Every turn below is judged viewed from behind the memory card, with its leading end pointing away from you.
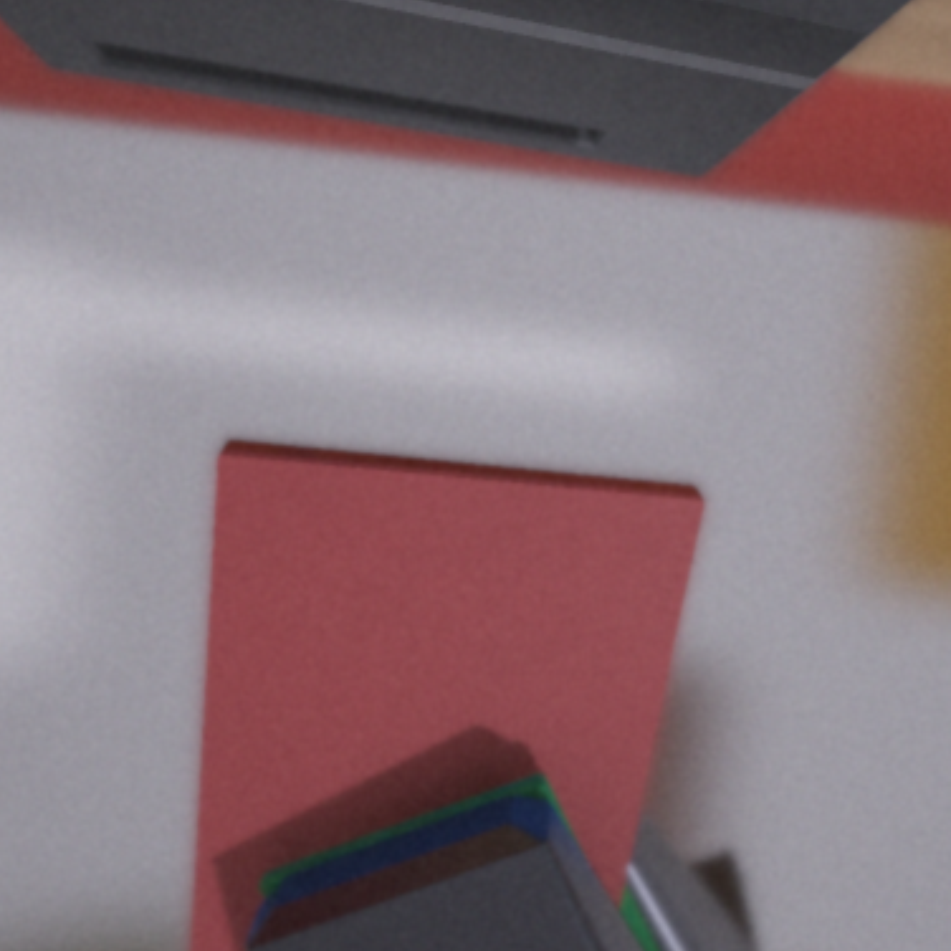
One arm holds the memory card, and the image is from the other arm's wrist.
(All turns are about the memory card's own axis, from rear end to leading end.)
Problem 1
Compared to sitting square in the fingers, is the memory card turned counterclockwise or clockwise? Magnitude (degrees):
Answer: Clockwise, 6 degrees
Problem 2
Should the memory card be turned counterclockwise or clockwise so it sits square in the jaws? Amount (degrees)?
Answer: Counterclockwise, 6 degrees
